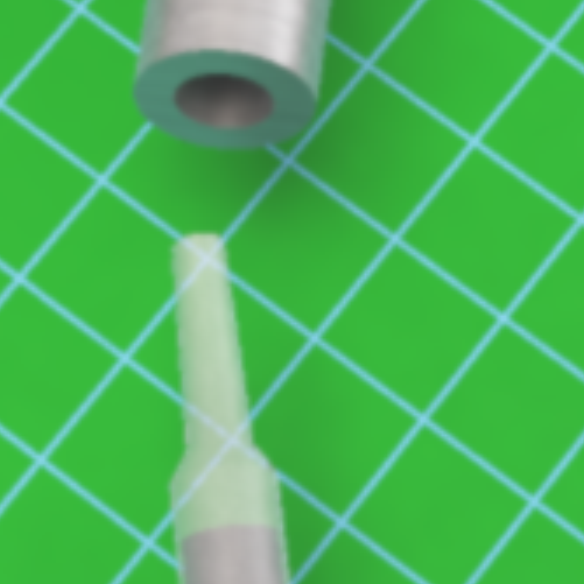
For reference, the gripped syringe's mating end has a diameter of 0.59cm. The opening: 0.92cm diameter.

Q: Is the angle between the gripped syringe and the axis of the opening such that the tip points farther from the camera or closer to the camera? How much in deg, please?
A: 0°
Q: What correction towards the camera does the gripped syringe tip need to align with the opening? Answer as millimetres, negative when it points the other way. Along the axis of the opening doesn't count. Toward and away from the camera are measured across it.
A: 3.5
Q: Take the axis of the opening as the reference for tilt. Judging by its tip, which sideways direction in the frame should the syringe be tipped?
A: Right
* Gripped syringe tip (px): (197, 245)
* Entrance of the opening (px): (223, 101)
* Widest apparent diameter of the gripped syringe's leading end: 52 px
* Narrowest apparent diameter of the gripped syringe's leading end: 22 px
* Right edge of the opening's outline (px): (274, 107)
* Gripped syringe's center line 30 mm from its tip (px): (231, 560)
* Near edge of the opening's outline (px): (227, 73)
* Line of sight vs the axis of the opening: 60°
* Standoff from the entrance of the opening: 12.5 mm
